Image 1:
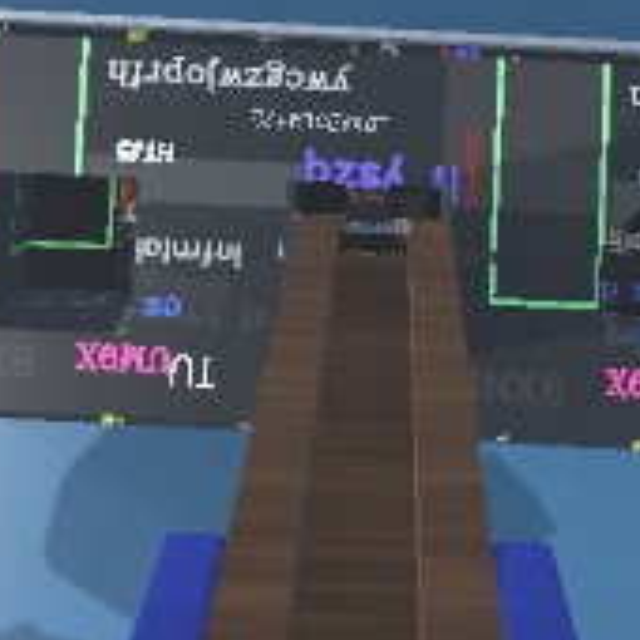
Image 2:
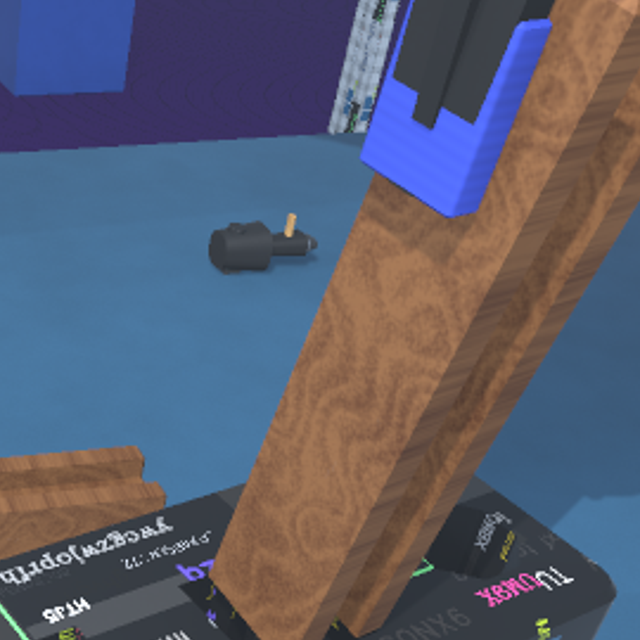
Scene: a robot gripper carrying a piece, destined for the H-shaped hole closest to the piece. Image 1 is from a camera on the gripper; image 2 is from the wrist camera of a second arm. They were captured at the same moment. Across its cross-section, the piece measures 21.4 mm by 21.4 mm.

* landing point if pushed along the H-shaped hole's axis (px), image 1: (373, 283)
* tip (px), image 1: (373, 286)
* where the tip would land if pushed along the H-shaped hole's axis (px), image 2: (289, 613)
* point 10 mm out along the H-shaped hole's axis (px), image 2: (288, 563)
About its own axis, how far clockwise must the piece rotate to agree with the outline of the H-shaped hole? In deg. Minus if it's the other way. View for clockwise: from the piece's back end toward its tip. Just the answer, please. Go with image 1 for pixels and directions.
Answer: 1
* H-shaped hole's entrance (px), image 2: (276, 608)
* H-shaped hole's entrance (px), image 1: (365, 267)
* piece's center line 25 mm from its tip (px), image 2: (343, 504)
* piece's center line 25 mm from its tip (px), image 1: (369, 359)
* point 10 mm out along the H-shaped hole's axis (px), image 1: (365, 281)
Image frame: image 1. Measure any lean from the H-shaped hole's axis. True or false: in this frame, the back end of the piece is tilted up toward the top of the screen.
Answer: False
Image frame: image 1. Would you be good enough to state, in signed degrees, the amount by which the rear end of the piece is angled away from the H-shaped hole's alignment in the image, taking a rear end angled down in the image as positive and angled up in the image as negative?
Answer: +10°
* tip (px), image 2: (292, 604)
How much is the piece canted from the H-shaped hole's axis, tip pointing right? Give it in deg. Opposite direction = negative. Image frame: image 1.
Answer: 1
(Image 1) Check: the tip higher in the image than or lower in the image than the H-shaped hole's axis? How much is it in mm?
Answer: 2.2 mm lower
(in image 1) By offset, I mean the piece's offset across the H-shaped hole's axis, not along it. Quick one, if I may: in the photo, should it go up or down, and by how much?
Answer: Up, 2.2 mm
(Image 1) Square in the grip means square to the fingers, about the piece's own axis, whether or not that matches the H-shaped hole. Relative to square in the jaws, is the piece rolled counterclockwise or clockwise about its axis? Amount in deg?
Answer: 0 degrees
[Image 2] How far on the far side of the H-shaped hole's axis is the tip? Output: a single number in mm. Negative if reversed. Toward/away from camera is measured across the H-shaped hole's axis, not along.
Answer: -0.5
